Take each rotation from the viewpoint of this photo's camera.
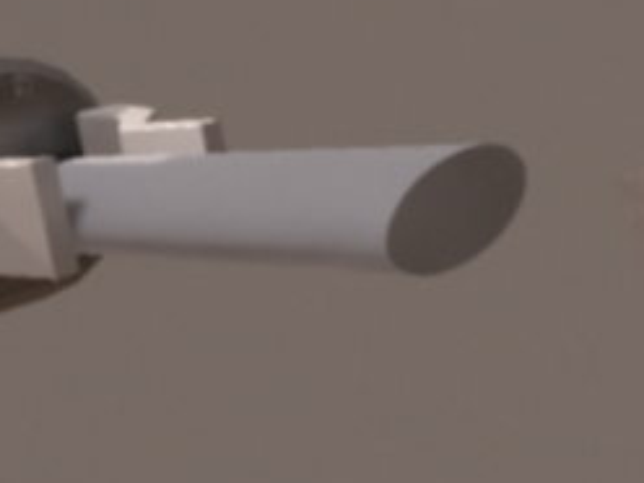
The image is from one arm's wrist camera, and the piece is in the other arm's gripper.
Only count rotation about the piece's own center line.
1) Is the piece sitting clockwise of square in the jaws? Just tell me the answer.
no
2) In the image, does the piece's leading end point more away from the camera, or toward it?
toward
